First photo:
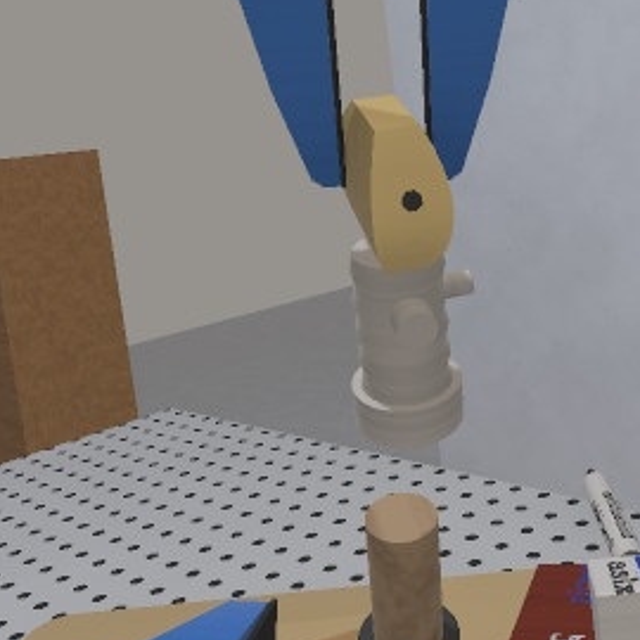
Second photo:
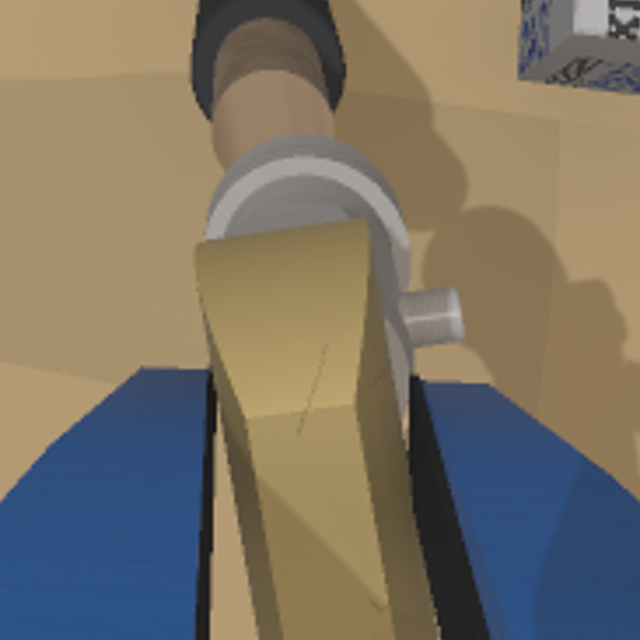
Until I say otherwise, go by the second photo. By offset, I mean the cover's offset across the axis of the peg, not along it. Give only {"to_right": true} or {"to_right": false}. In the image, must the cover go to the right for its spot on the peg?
{"to_right": false}
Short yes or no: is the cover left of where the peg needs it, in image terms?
No
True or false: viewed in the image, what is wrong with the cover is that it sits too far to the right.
True
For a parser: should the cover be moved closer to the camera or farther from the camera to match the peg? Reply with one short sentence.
It should be moved closer to the camera.
